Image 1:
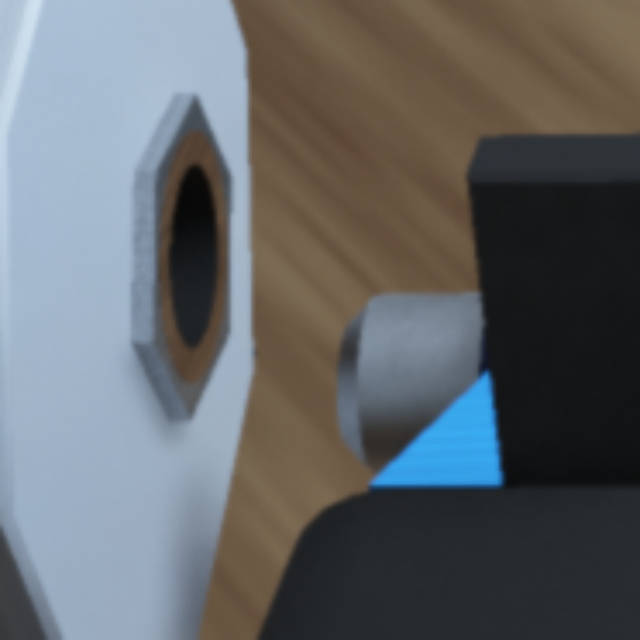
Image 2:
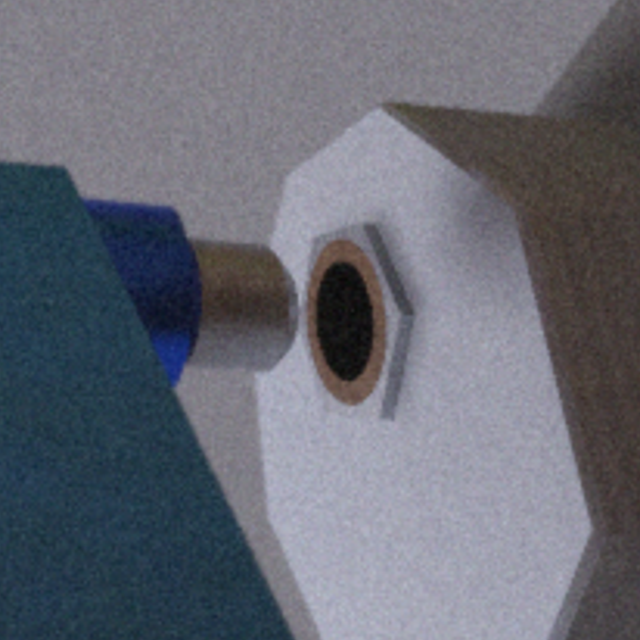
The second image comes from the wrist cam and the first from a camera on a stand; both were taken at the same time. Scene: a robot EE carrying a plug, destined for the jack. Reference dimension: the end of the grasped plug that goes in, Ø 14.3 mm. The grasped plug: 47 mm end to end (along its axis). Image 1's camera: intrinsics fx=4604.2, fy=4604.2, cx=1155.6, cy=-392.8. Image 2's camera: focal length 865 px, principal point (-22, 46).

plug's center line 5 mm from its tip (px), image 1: (411, 383)
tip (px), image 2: (280, 309)
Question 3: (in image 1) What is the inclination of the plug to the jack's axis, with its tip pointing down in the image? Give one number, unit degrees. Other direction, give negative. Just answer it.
0
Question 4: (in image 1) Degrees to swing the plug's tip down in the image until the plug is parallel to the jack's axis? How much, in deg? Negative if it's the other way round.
0
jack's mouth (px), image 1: (193, 256)
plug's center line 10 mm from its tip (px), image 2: (196, 301)
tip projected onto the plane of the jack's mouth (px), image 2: (387, 317)
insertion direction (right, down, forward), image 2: [0.99, 0.10, 0.07]
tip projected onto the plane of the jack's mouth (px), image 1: (190, 387)
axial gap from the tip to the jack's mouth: 13.1 mm
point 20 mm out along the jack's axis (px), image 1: (436, 252)
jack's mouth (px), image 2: (343, 319)
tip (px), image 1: (350, 385)
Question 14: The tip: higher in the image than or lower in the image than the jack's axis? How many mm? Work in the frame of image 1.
10.5 mm lower
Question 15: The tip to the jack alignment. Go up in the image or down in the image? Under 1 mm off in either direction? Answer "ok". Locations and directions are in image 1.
up
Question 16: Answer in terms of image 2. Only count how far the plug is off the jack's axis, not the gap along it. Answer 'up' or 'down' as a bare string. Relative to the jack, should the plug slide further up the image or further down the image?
down
